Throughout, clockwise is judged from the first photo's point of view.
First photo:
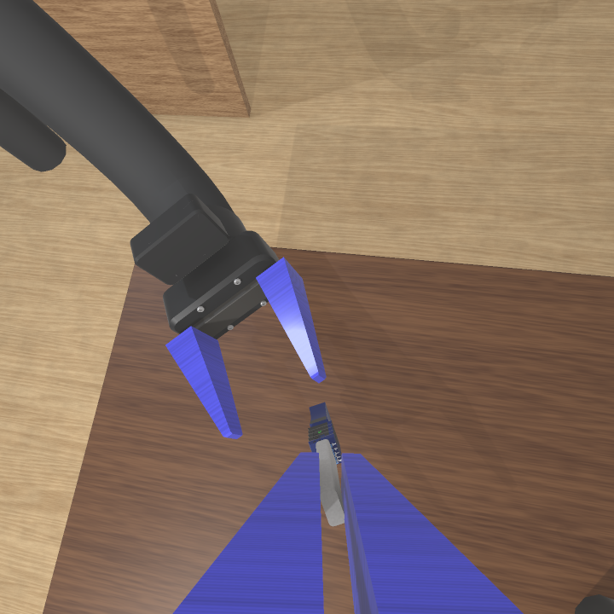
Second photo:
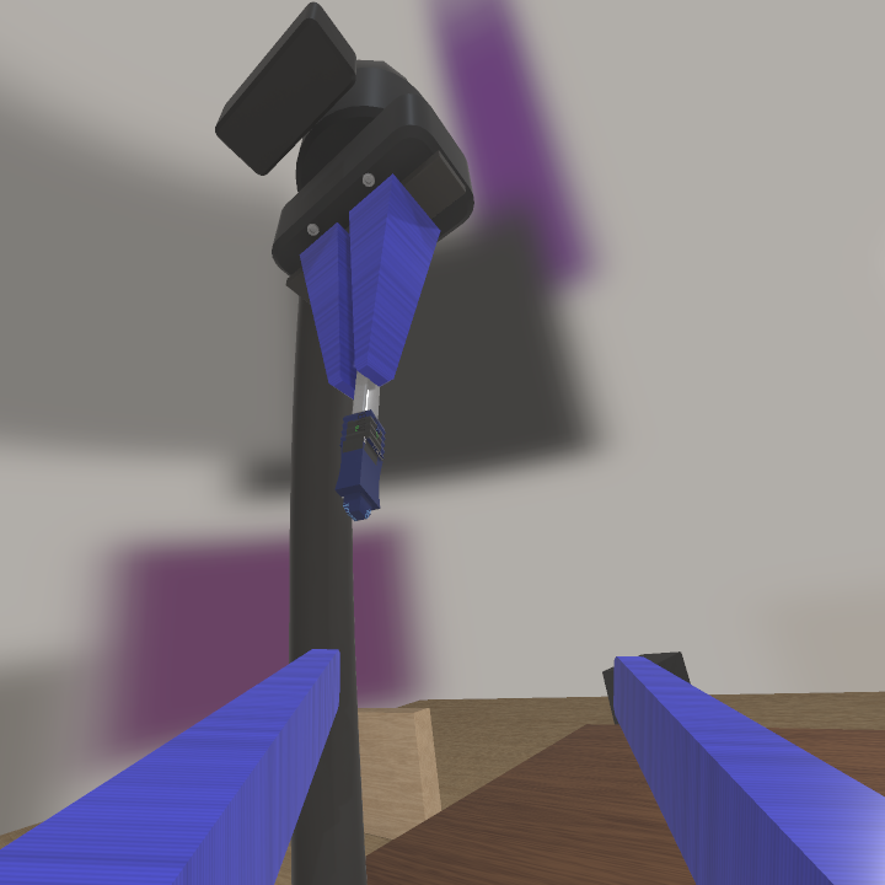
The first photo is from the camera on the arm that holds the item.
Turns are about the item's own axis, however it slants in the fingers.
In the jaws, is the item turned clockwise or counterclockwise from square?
Counterclockwise
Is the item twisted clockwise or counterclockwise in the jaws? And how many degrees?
Counterclockwise, 19 deg
